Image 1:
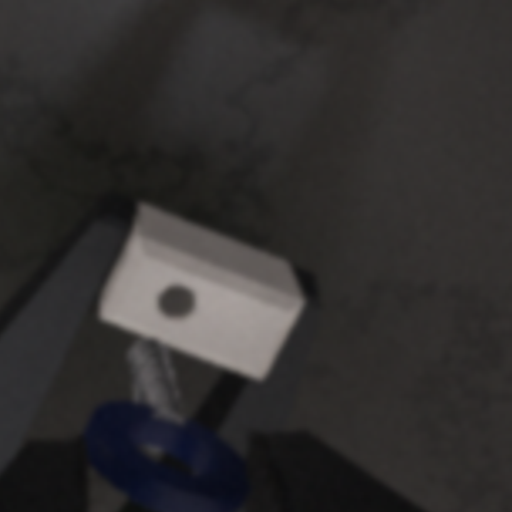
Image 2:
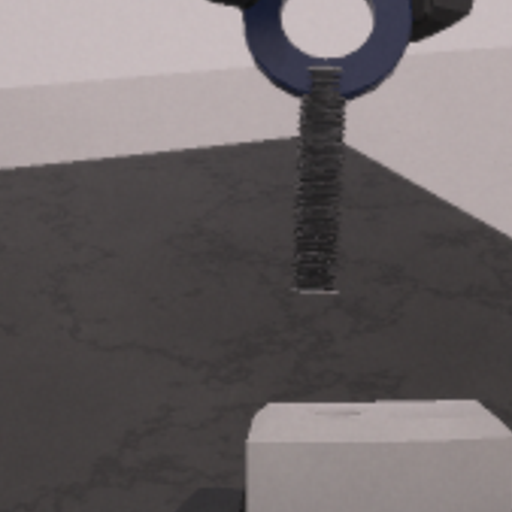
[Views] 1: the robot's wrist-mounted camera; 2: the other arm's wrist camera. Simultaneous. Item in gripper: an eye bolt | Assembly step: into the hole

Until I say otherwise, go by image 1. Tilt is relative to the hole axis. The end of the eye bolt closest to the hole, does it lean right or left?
It leans left.
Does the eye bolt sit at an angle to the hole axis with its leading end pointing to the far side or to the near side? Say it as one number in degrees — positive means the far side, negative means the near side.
2
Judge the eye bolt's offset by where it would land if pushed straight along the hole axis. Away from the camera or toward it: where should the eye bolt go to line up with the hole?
Toward it
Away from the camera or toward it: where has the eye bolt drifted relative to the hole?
Away from it
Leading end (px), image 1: (149, 353)
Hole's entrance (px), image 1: (176, 302)
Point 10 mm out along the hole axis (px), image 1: (178, 326)
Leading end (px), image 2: (313, 293)
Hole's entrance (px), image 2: (337, 410)
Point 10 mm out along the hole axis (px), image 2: (337, 331)
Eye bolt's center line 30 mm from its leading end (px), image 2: (325, 49)
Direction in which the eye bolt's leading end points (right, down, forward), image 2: [-0.05, 0.97, -0.25]
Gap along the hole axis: 15 mm
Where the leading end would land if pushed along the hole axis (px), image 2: (312, 417)
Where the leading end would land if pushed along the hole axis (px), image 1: (149, 317)
